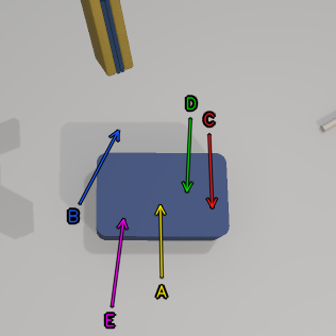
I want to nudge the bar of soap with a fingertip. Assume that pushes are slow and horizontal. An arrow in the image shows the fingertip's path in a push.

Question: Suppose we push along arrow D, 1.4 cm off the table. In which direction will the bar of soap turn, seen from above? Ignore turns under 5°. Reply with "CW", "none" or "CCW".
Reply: CW
